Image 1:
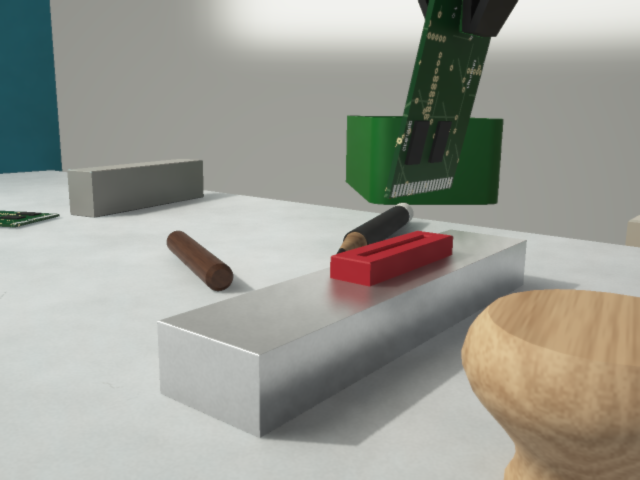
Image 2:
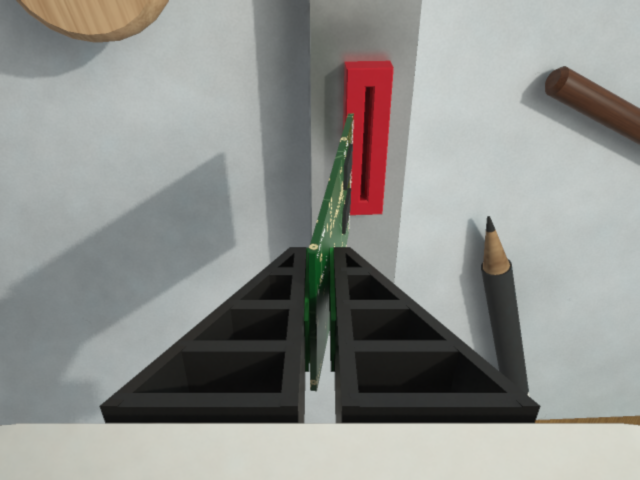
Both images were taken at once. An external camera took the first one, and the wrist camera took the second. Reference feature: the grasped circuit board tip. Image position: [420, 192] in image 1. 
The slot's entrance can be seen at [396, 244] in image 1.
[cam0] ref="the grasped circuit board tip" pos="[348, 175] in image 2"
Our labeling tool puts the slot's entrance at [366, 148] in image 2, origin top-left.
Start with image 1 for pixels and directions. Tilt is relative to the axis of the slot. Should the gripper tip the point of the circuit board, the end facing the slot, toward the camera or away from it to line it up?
Toward the camera

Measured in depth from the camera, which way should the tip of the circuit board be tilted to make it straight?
Toward the camera

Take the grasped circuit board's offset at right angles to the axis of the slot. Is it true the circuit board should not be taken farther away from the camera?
No

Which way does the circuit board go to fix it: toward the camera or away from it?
Away from the camera, 3 mm.

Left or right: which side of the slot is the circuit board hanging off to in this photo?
right

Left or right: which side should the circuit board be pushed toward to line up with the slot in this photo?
left

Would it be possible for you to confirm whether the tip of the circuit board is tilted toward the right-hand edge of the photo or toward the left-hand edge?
It is tilted toward the left-hand edge.

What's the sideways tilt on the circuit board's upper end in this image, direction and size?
Right, 11°
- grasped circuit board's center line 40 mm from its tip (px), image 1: [453, 60]
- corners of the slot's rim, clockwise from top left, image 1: [358, 254], [424, 234], [429, 235], [364, 256]
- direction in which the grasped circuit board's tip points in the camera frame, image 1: [-0.19, 0.93, 0.32]
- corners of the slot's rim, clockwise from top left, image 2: [365, 87], [373, 87], [366, 201], [360, 201]
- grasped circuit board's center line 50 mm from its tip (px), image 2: [324, 281]
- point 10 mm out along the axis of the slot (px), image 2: [370, 162]
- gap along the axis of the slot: 18 mm
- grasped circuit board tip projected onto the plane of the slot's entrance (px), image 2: [343, 149]
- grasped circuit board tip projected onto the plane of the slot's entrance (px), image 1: [417, 247]
